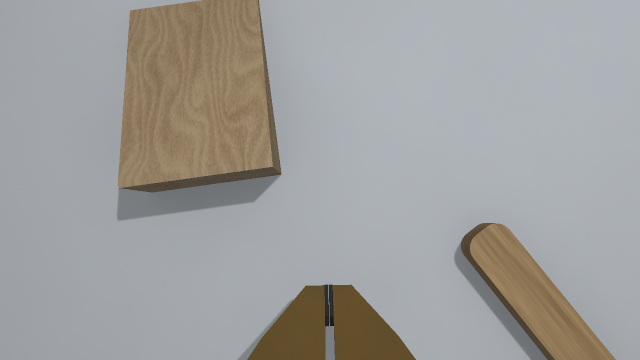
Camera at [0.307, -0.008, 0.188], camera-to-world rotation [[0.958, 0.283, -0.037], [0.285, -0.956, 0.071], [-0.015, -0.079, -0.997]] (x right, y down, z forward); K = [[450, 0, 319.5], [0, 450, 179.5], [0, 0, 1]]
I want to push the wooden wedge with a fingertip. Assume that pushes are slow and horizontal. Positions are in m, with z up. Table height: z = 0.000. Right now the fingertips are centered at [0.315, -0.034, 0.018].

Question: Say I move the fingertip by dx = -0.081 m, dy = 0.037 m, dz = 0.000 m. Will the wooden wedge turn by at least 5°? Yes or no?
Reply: Yes
